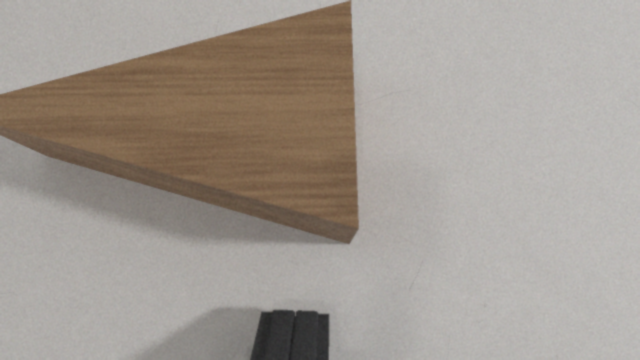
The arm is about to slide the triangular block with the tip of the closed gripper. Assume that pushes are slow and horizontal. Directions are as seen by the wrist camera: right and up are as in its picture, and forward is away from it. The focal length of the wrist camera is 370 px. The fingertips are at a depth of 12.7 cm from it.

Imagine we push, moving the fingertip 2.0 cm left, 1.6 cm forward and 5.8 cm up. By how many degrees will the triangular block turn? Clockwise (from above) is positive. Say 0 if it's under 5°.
-14
